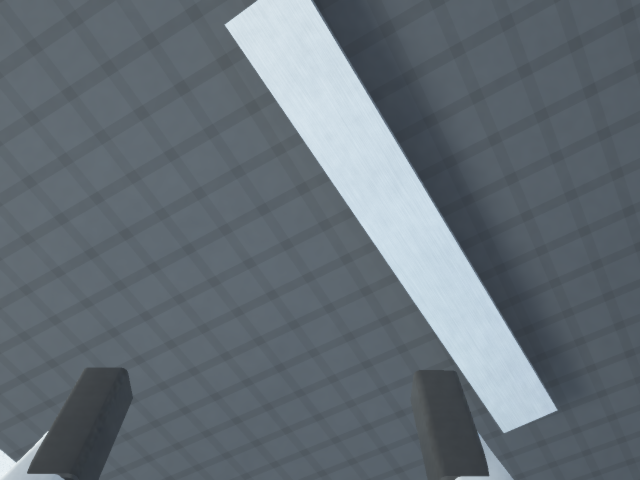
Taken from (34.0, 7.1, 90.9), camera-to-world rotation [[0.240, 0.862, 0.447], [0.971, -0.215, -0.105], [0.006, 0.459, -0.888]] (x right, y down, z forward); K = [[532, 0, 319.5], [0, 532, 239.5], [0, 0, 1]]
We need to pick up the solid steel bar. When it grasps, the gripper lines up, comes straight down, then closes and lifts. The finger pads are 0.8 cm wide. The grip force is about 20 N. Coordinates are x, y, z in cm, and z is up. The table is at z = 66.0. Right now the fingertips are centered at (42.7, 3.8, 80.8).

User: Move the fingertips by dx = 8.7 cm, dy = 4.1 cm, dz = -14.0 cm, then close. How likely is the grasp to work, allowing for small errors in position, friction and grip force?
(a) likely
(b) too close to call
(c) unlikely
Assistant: c

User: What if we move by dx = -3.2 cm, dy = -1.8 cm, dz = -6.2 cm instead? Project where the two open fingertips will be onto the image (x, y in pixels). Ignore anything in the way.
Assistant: (101, 190) and (313, 193)

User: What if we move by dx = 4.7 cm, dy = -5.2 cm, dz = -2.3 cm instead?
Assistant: (66, 467) and (273, 469)

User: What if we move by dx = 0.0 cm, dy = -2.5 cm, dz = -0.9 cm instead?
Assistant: (55, 377) and (315, 379)

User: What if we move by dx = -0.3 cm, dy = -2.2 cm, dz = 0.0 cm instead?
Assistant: (46, 391) and (325, 394)
